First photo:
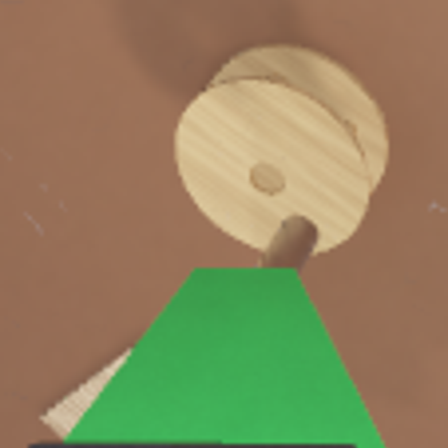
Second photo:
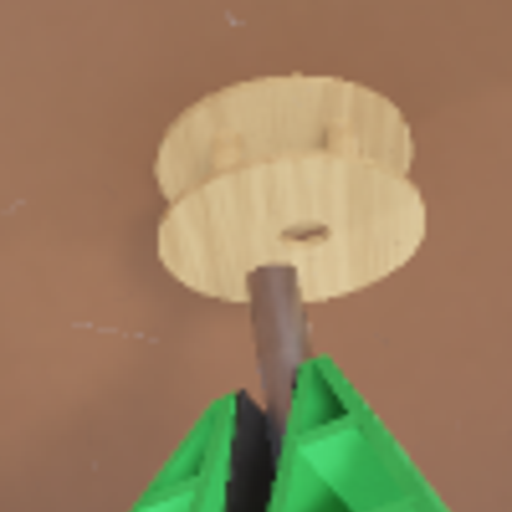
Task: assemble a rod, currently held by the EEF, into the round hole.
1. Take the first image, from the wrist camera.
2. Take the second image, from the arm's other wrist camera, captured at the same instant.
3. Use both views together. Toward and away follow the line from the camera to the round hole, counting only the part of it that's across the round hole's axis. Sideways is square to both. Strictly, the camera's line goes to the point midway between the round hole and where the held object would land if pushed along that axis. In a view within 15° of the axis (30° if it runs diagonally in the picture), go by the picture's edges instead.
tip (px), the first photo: (301,230)
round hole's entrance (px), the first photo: (266,178)
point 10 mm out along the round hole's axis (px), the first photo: (246,210)
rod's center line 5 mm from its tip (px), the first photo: (289,249)
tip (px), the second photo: (271,276)
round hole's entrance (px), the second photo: (304,235)
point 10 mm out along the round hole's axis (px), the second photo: (311,296)
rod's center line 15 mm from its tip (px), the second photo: (290,382)
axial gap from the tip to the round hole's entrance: 0.0116 m
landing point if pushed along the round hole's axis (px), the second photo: (264,202)
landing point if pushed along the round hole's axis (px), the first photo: (321,191)
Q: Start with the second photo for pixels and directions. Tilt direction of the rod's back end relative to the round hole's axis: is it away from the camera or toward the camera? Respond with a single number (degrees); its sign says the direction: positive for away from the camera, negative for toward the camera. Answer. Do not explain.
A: 1
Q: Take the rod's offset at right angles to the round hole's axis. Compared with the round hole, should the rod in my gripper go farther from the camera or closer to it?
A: It should go farther from the camera.
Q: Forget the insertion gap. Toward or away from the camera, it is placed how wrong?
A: Too much toward the camera
